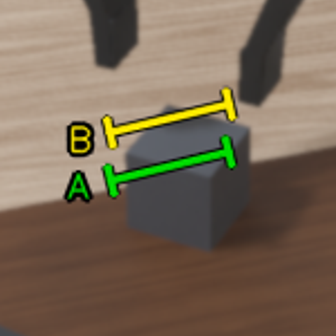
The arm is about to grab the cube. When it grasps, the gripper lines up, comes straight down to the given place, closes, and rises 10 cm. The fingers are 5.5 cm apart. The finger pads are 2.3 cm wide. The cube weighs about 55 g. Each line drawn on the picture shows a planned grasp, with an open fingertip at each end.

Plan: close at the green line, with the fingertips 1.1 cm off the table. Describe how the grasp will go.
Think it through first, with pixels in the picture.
Open fingertips: [110, 180] and [228, 151]
Way in: clear.
The fingers overlap it by 2.9 cm from their tips.
They meet a corner or a slope.
That's too steep for friction to hold.
Answer: It slips out as the fingers close.
